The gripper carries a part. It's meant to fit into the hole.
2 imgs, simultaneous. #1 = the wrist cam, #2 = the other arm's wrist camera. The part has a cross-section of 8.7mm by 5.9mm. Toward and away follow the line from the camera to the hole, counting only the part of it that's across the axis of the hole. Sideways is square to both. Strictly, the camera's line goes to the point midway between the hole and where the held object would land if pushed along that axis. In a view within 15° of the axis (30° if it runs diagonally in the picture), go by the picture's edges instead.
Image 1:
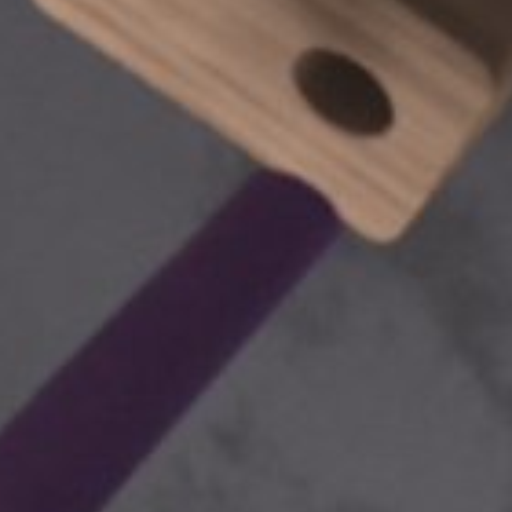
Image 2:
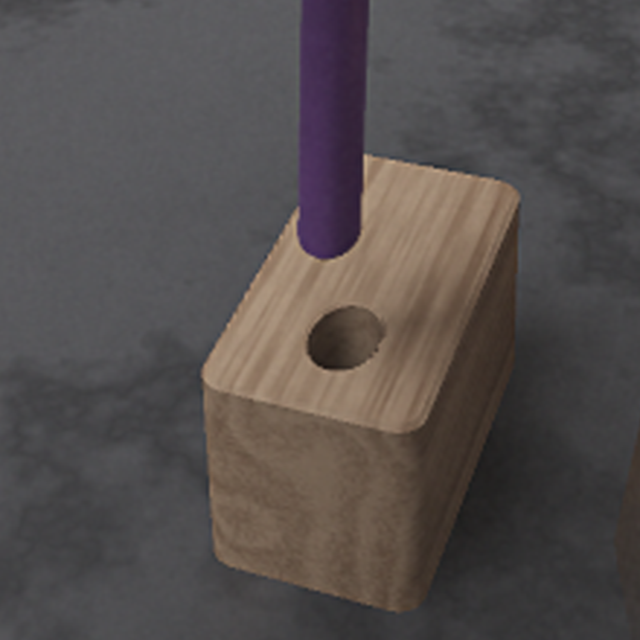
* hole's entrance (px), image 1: (341, 93)
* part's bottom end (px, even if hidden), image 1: (296, 204)
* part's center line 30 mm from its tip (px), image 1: (104, 411)
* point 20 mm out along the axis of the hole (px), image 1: (231, 208)
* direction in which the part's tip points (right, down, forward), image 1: [0.51, -0.63, 0.58]
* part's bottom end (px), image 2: (329, 233)
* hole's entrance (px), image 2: (344, 335)
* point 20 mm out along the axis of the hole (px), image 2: (341, 169)
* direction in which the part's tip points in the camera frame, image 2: [0.00, 0.88, 0.48]
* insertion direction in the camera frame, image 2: [0.04, 0.89, 0.46]
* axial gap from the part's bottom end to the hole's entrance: 15 mm
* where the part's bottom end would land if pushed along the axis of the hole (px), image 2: (332, 358)
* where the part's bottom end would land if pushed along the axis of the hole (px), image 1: (374, 118)
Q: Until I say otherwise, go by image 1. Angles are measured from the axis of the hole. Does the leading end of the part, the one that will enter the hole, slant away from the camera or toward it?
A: away
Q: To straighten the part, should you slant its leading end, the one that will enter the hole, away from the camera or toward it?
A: toward
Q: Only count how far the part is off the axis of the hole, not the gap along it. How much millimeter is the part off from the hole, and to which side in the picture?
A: 3 mm to the right
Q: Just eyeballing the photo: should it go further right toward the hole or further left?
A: It should go further left.
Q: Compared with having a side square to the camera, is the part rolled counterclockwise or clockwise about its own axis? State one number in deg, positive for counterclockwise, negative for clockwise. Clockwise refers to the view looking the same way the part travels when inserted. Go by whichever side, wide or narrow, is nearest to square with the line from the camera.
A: 17
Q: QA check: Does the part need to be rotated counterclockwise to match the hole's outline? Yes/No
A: No
